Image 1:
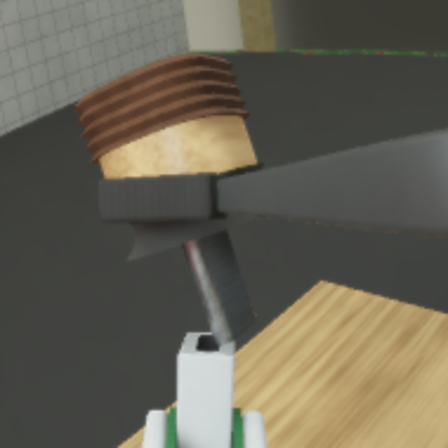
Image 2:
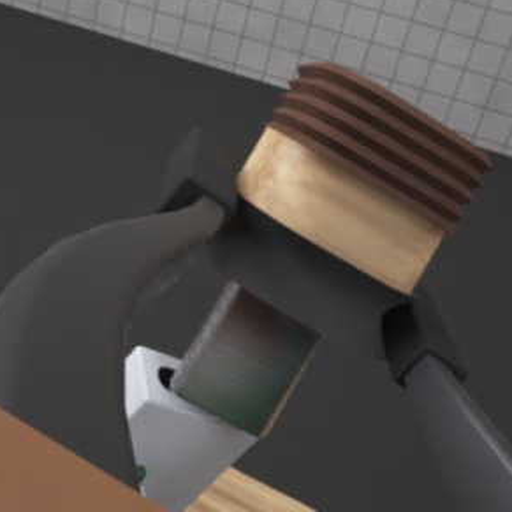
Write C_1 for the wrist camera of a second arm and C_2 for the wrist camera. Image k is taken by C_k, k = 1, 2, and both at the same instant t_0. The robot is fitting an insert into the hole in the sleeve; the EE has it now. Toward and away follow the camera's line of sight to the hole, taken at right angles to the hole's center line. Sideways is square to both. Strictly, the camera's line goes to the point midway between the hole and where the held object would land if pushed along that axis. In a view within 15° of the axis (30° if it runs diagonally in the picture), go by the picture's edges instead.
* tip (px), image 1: (237, 333)
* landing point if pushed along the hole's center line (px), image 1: (236, 344)
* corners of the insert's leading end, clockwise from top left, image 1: (213, 346), (242, 324), (258, 320), (231, 342)
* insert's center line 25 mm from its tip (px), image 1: (198, 216)

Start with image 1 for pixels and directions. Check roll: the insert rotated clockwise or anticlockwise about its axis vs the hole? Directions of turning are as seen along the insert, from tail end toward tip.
clockwise
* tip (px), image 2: (216, 411)
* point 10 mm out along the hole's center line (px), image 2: (240, 350)
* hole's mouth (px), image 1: (208, 342)

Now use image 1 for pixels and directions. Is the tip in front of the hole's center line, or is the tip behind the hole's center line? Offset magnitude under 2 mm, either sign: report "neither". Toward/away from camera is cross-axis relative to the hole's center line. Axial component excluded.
neither

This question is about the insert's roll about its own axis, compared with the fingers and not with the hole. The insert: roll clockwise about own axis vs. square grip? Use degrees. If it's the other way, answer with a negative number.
1
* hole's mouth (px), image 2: (201, 390)

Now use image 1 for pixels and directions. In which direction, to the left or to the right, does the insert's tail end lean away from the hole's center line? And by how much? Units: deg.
left, 20°

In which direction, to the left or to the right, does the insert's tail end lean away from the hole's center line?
left
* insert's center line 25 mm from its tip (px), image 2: (298, 270)
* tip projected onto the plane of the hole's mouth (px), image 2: (207, 421)
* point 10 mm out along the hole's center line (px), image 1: (210, 294)

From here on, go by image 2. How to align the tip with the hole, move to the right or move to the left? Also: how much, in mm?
left, 3.9 mm

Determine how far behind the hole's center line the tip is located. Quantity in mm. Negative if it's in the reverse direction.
-4.3

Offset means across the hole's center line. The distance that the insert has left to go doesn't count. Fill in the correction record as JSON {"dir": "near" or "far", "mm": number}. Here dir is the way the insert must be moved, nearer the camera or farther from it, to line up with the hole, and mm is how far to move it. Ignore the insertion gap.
{"dir": "far", "mm": 4.3}
